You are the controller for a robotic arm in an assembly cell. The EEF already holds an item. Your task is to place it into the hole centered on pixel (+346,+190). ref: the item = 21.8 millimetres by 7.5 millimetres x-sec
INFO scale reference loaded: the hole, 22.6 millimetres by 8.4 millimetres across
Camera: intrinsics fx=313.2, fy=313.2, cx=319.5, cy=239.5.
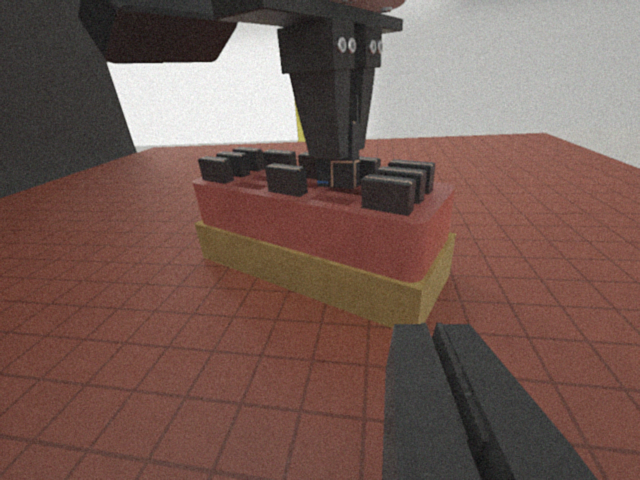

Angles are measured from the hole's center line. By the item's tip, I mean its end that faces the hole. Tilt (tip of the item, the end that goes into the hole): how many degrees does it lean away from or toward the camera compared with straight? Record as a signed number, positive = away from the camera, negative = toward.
-9°
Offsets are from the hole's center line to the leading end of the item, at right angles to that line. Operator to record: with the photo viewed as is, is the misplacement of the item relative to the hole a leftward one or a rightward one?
Leftward
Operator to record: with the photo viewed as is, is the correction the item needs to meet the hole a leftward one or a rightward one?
Rightward
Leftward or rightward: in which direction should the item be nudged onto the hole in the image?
Rightward
